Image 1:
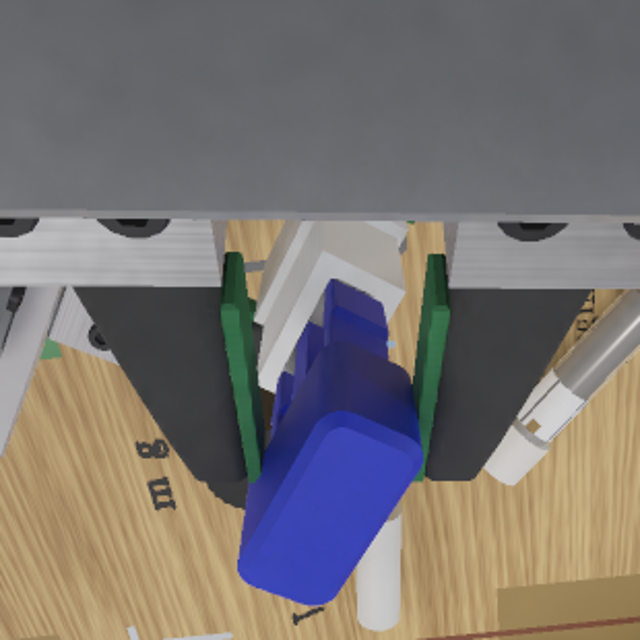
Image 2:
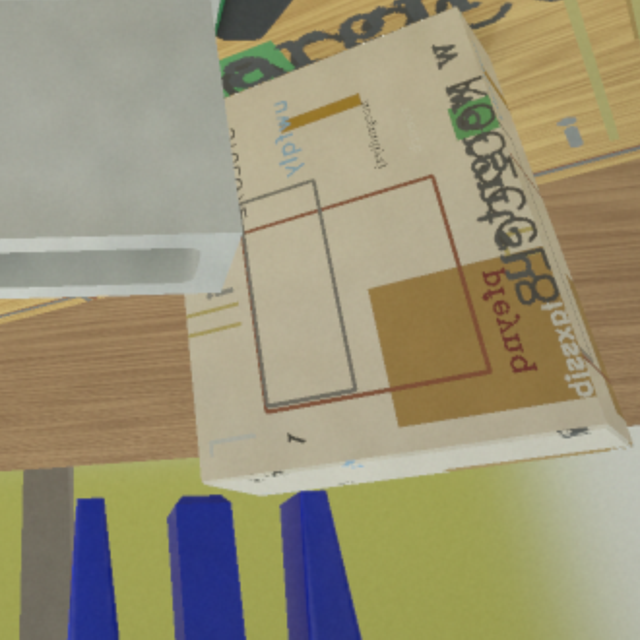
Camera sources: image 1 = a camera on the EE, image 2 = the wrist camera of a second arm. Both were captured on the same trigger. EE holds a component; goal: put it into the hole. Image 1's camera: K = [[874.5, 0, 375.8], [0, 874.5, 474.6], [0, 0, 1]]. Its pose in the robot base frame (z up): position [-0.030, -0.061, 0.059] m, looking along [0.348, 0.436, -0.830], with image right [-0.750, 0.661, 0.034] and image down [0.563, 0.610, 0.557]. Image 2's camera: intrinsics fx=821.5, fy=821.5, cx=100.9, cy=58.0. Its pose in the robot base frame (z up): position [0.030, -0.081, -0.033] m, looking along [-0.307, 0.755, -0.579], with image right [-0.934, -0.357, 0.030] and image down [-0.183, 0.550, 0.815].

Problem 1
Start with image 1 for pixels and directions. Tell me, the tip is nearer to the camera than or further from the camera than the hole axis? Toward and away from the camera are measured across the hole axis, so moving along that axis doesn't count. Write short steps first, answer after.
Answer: Image 1: tip at [328, 343], hole at [328, 339]
Image 2: tip at [196, 501], hole at [86, 269]
Let g be the gap along the axis, d the offset away from image 1's camera, and s the offset to the right in image 1
s ≈ 0.1 mm
In image 1 it looks 0.5 mm out along the axis: 0.42 g + 0.91 d = 0.5
In image 2 it looks 14.8 mm out along the axis: 0.94 g + 0.15 d + 0.32 s = 14.8
Solving: g = 16.9 mm, d = -7.2 mm
So: nearer

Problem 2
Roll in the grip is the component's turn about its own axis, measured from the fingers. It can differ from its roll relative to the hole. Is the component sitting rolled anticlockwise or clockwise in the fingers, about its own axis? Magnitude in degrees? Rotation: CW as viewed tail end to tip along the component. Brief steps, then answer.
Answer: Across its tip, its midline runs from [302, 331] to [354, 354]
Square in the fingers, that would run from [300, 342] to [357, 343]
So it's rolled about 27° clockwise
So: clockwise, 27°

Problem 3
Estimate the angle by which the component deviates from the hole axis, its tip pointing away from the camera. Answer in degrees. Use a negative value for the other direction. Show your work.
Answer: If it were straight, the component would be seen about 25° from end-on
It's seen about 25° from end-on
Its tail end leans 25 - 25 = 0°
So: 0

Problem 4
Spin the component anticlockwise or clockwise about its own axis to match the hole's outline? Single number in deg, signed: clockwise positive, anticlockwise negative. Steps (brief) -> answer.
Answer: Across its tip, its midline runs from [302, 331] to [354, 354]
Matched to the hole, that would run from [302, 331] to [354, 354]
So it's rolled about 0°
So: 0
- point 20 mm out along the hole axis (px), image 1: [327, 407]
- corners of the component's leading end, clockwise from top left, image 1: [330, 277], [383, 303], [327, 403], [276, 380]
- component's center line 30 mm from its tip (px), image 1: [327, 479]
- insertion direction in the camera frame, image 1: [-0.04, -0.56, 0.83]
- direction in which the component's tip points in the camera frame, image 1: [-0.04, -0.56, 0.83]
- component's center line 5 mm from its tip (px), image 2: [204, 593]
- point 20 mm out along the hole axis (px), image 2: [93, 562]
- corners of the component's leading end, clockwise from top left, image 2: [76, 498], [327, 489], [303, 504], [78, 512]
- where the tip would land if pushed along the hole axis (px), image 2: [174, 251]
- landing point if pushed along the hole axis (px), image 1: [329, 290]
